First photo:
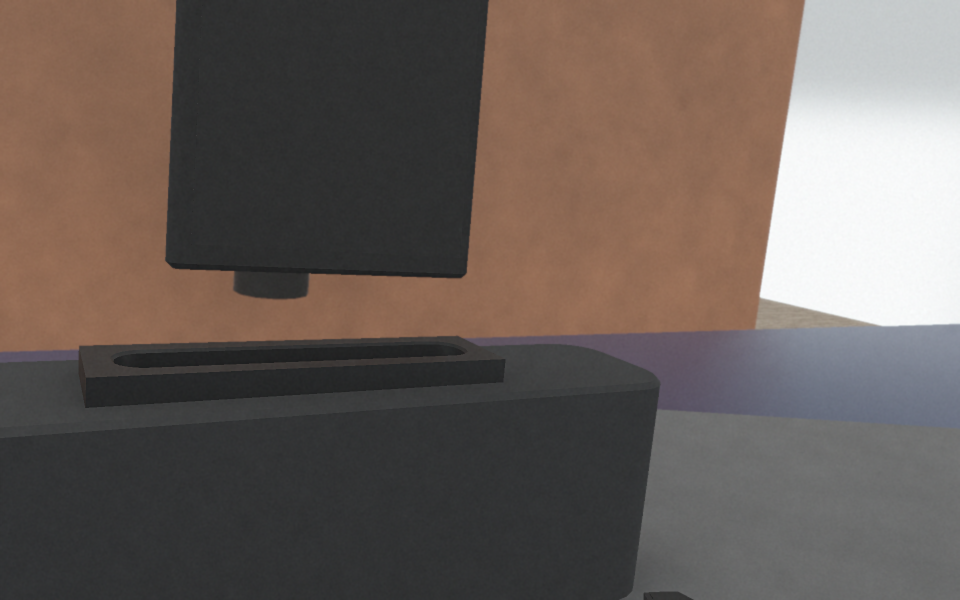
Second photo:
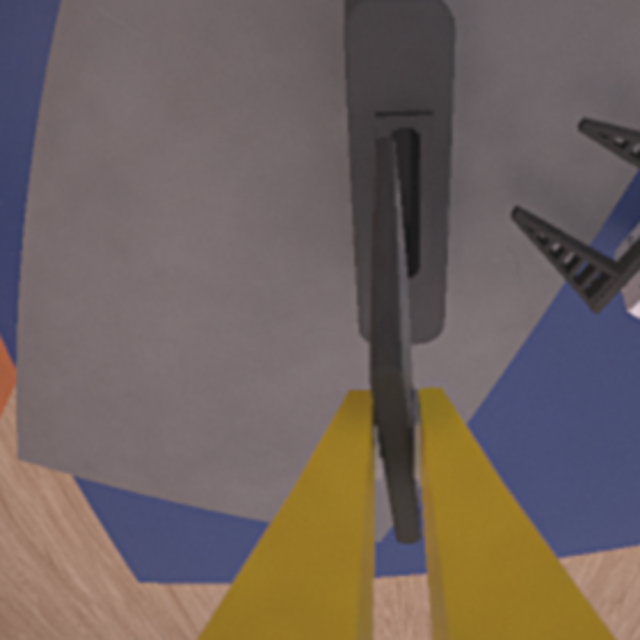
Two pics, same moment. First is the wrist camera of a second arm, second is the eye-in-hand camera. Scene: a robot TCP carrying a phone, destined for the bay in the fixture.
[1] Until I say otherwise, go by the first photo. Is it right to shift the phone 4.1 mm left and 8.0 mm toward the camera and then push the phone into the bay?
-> No. Tilt the phone's tail end 4° toward the camera, pivoting on its tip. Roll it 4° clockwise, as seen from its tail end. Then make that move, and slide it straight in.
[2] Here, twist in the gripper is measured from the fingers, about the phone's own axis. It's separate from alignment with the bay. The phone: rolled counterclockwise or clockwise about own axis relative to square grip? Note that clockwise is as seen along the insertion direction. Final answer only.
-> Counterclockwise
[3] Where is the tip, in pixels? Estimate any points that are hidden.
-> (330, 273)
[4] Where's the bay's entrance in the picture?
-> (306, 352)
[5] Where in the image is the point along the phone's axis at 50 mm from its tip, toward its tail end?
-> (346, 37)
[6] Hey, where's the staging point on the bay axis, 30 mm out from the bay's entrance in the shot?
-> (314, 209)
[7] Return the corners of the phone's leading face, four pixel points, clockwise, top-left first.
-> (172, 267), (451, 276), (462, 278), (177, 269)
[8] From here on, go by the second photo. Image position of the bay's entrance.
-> (404, 208)
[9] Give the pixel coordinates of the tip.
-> (392, 214)
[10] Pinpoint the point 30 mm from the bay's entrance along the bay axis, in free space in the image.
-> (411, 247)
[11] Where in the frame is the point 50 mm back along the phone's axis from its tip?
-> (393, 287)
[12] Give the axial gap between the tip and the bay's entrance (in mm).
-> 15.9 mm
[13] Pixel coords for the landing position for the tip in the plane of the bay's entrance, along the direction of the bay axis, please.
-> (389, 195)
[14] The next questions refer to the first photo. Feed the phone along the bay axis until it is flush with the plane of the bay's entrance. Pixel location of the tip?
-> (326, 344)
